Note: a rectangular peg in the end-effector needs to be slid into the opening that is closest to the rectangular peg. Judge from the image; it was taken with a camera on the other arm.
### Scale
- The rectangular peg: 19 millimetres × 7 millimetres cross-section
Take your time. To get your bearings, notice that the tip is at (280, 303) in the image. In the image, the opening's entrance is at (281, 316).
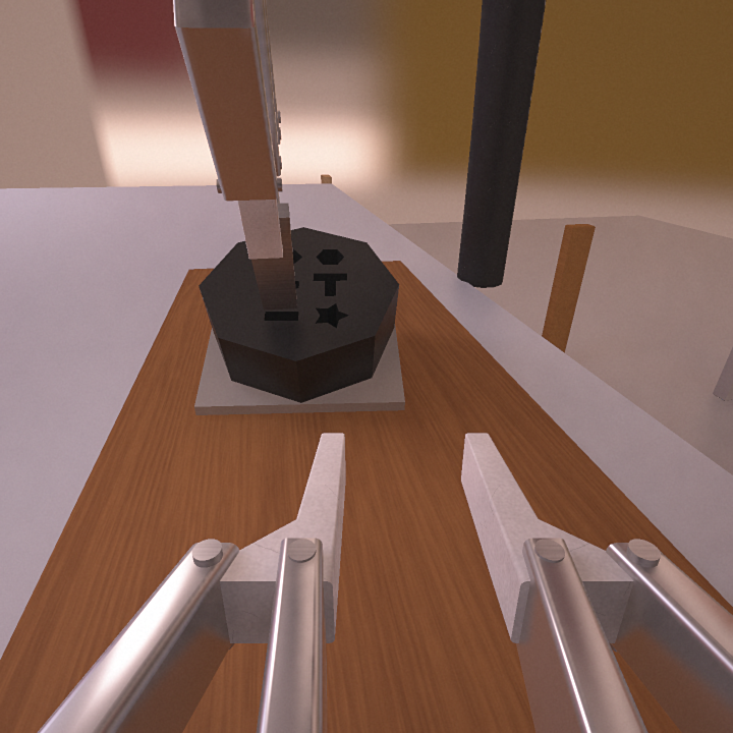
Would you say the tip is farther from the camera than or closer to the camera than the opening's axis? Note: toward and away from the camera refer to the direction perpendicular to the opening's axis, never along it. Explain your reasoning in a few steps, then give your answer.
Tip at (280, 303), opening at (281, 316)
Gap along the axis ≈ 8.1 mm
Pushed straight in, it lands at (281, 314)
Its miss has a component of 1.9 px farther from the camera
Scale that way ≈ 1.19 px/mm
Offset = 1.9 / 1.19 = 1.6 mm
Final answer: farther
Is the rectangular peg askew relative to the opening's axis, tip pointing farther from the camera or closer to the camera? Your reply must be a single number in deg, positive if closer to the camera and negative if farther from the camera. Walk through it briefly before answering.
Tip at (280, 303)
30 mm back along its center line: (276, 277)
If it were straight, that would be at (274, 261)
The difference has a component of 13.0 px closer to the camera
At about 1.22 px/mm, that's 13.0 / 1.22 = 10.7 mm
Its tail end leans asin(10.7 / 30) = 21° that way, so its tip points farther from the camera
Final answer: -21
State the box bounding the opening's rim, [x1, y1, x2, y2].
[264, 311, 298, 320]
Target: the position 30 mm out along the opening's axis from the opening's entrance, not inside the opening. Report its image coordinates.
(275, 275)
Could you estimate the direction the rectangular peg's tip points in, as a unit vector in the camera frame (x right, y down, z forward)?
[-0.10, 0.32, 0.94]
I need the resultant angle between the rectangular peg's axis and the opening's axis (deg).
21
